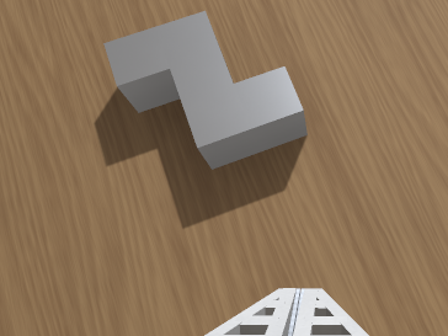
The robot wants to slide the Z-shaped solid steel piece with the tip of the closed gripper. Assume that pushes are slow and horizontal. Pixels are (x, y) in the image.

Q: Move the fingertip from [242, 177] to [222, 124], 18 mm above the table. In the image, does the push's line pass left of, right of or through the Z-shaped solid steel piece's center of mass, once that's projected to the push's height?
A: Through it

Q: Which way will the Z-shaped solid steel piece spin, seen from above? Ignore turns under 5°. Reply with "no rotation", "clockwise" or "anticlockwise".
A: no rotation
